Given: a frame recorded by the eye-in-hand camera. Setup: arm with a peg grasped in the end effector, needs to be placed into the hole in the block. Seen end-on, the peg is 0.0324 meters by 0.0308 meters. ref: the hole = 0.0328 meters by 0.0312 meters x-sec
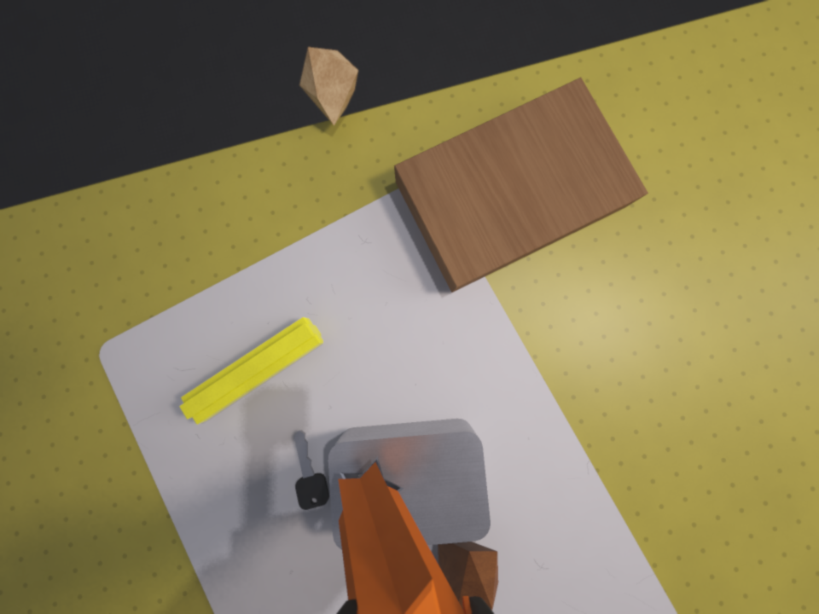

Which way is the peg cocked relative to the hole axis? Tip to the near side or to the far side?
far side
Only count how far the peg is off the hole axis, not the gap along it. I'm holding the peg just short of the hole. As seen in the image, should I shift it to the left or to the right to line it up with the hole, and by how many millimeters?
To the right, 1.4 mm
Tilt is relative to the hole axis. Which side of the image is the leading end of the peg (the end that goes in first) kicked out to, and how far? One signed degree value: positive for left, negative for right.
15°
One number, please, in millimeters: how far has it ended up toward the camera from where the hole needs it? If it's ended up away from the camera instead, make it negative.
+3.5 mm
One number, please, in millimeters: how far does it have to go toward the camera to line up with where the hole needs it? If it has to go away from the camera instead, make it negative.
-3.5 mm
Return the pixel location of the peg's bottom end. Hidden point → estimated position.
(365, 494)
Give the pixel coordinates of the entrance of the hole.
(369, 491)
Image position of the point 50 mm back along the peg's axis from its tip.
(383, 551)
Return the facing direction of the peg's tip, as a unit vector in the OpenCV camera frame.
[-0.26, 0.10, 0.96]
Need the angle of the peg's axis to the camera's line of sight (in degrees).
24°
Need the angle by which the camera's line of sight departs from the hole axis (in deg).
24°
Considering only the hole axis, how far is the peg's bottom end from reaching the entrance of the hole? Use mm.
13.0 mm
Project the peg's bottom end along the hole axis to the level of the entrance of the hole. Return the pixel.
(368, 484)
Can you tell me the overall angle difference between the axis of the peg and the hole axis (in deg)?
15°
